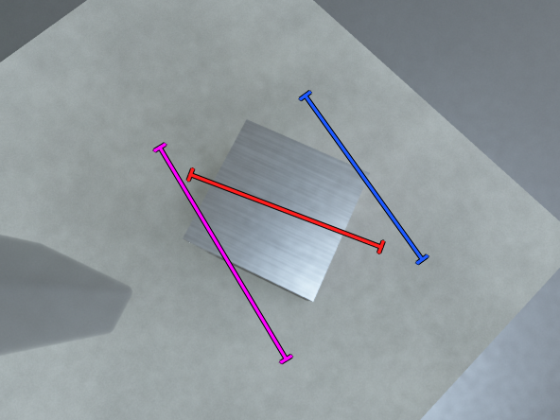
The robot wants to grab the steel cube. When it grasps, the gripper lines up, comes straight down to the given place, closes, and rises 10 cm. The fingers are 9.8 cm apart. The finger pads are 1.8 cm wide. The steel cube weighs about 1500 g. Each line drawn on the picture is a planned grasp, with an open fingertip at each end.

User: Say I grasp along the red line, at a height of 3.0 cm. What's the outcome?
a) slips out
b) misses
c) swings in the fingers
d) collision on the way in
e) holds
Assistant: e
